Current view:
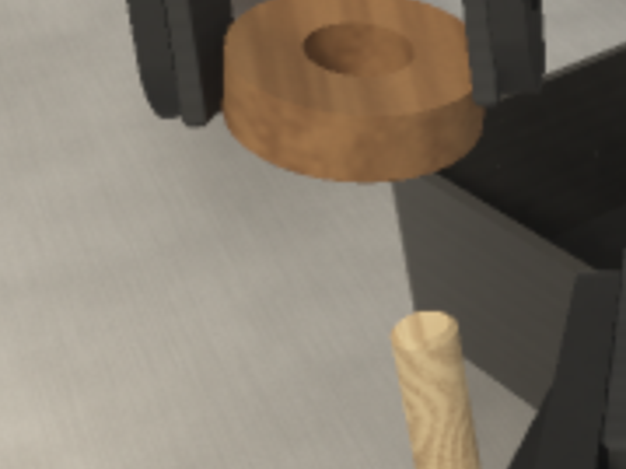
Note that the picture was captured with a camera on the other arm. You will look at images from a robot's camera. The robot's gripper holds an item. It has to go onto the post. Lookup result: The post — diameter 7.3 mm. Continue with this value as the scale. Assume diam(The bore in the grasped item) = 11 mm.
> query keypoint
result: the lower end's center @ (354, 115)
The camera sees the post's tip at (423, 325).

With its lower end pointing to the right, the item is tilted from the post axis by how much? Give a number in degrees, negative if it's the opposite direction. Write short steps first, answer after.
Lower end at (354, 115)
10 mm back along its center line: (360, 27)
If it were straight, that would be at (337, 24)
The difference has a component of 22.3 px to the right
At about 10.35 px/mm, that's 22.3 / 10.35 = 2.2 mm
Its tail end leans asin(2.2 / 10) = 13° that way, so its lower end points to the left
=> -13

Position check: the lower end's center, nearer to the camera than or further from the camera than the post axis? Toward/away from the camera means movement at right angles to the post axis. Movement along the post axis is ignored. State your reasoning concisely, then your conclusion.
Lower end at (354, 115), post at (423, 325)
Gap along the axis ≈ 26.8 mm
Pushed straight on, it lands at (395, 337)
Its miss has a component of 7.2 px nearer to the camera
Scale that way ≈ 4.91 px/mm
Offset = 7.2 / 4.91 = 1.5 mm
=> Nearer

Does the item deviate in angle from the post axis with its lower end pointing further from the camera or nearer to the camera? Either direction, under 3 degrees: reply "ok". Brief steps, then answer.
If it were straight, the item would be seen about 65° from end-on
It's seen about 59° from end-on
Its tail end leans 65 - 59 = 6° nearer to the camera, so its lower end points further from the camera
=> Further

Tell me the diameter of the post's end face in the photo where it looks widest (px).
54 px

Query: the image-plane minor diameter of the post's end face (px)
28 px

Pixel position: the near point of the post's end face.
(425, 339)

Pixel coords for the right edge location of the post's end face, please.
(449, 320)

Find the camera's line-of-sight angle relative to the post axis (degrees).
58 degrees
